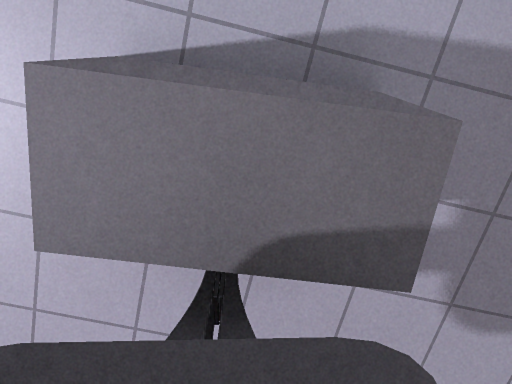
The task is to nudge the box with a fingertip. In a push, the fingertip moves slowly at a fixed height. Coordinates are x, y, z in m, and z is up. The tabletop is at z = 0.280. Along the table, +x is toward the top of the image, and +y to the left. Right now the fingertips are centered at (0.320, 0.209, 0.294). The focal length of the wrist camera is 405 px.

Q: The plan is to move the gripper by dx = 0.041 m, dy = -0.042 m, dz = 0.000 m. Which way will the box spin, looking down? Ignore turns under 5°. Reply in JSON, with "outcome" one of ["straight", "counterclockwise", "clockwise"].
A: {"outcome": "counterclockwise"}
